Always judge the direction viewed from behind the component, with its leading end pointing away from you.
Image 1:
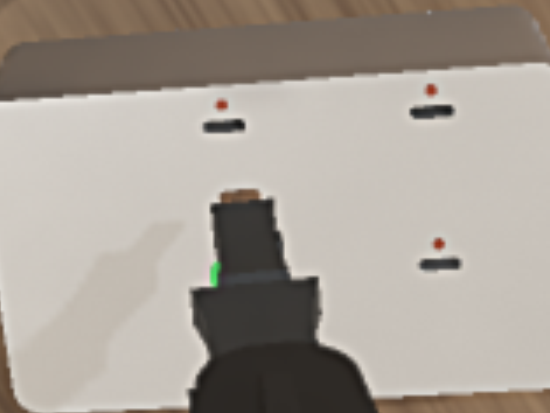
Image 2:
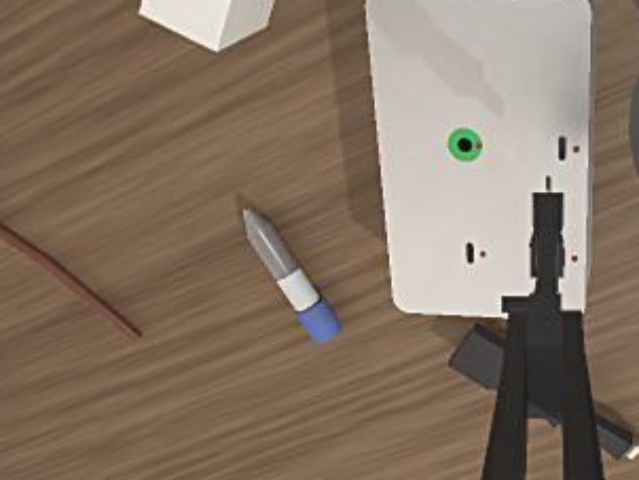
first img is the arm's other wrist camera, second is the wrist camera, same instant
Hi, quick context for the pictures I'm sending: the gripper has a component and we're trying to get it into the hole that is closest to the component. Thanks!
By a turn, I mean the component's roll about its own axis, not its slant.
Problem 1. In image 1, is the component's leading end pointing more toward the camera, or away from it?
Away

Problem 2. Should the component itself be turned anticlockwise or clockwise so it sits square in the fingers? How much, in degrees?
0.0°
